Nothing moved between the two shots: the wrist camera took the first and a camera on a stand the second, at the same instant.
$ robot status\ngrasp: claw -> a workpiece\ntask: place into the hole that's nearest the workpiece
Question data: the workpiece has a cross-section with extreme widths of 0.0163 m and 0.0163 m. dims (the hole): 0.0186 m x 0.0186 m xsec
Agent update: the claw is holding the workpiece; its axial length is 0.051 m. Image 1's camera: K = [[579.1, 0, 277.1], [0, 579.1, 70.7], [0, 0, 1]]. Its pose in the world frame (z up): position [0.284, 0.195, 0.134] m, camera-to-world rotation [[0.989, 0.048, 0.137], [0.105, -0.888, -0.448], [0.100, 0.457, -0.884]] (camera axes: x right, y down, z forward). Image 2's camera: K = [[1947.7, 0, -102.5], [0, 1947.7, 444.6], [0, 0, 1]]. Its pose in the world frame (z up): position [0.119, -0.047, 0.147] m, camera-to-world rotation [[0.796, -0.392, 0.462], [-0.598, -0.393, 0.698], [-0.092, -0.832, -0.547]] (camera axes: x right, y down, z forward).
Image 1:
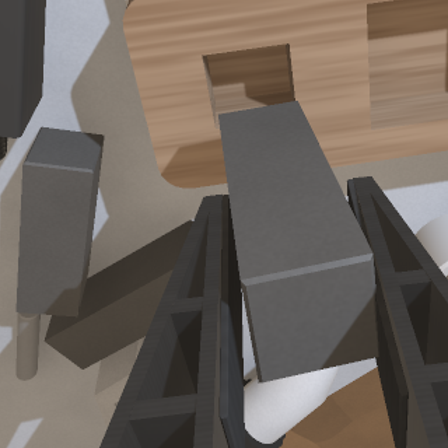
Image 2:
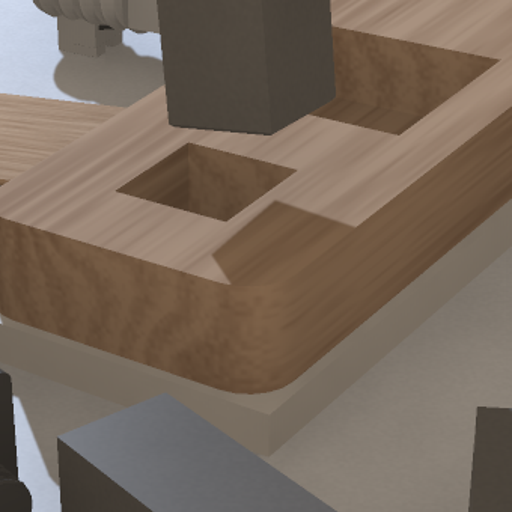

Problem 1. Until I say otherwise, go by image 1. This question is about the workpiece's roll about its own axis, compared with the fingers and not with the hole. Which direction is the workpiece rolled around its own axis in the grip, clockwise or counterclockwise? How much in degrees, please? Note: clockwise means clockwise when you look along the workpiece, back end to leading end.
1° counterclockwise
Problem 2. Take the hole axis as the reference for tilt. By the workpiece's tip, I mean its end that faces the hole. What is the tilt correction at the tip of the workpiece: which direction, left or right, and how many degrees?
Right, 4°
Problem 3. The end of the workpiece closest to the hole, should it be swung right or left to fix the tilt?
It should be swung right.
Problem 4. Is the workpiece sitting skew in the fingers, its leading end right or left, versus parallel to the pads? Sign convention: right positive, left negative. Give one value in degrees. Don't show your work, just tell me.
-6
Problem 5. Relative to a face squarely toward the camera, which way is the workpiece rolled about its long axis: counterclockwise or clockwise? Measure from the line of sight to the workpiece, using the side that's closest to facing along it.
Clockwise
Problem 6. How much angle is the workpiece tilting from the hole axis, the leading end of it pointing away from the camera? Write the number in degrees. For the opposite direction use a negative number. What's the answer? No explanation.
+8
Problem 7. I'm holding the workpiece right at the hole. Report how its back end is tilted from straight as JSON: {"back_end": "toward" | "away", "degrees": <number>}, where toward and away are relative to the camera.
{"back_end": "toward", "degrees": 8}
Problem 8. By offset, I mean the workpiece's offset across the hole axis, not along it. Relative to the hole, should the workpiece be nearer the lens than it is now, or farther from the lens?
Nearer
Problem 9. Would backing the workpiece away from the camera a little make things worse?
Yes
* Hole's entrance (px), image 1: [251, 87]
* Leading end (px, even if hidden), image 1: [263, 142]
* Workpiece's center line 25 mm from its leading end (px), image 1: [282, 207]
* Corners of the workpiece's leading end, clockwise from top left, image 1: [220, 115], [295, 102], [303, 167], [232, 181]
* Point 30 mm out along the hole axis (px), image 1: [261, 171]
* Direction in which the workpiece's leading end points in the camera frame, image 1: [-0.15, -0.32, 0.94]
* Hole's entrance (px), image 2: [206, 180]
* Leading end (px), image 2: [252, 114]
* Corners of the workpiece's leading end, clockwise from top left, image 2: [174, 127], [236, 94], [330, 101], [270, 135]
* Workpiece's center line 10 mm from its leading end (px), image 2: [246, 42]
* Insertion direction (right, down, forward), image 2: [0.09, 0.83, 0.55]
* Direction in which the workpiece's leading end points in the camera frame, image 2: [0.15, 0.89, 0.42]
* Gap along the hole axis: 11.3 mm
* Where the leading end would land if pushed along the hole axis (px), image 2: [252, 189]
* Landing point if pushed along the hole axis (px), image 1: [259, 113]
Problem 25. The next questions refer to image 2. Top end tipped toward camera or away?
away
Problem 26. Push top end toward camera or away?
toward
